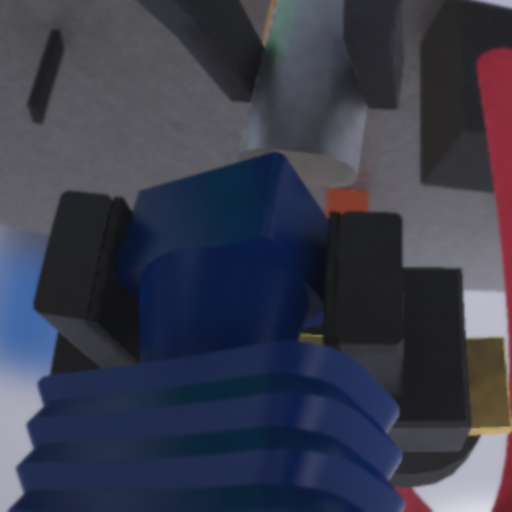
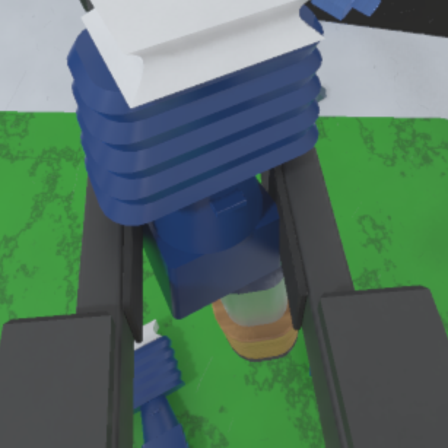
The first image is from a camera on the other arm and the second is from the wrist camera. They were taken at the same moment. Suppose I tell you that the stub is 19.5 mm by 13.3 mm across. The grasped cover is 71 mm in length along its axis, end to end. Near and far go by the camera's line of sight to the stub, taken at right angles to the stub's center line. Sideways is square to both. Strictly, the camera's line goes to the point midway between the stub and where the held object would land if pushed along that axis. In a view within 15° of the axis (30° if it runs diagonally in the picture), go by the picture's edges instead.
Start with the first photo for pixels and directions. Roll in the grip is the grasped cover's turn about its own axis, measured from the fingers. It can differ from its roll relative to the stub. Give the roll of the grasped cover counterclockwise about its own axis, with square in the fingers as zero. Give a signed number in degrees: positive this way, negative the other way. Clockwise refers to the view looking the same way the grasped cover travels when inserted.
22.7

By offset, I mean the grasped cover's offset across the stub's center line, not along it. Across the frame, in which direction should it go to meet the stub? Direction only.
right

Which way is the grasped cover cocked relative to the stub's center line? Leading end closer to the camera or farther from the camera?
Farther

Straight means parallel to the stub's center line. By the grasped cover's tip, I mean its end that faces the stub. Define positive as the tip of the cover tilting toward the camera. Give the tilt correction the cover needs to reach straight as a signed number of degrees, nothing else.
23.3

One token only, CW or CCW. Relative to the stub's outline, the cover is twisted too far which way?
CCW

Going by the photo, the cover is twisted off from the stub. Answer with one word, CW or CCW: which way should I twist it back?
CW

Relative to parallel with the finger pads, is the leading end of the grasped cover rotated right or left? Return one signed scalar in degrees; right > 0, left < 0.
-1.3
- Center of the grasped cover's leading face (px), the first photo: (238, 215)
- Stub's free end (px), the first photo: (297, 169)
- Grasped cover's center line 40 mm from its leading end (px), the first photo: (201, 455)
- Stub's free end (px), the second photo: (246, 259)
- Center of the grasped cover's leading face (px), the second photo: (209, 253)
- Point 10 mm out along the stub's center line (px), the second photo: (244, 248)
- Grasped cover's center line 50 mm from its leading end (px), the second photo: (199, 78)
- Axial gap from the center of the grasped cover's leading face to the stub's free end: 9.1 mm
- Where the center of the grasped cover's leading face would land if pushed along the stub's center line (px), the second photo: (213, 262)
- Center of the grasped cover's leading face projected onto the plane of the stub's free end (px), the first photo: (248, 162)
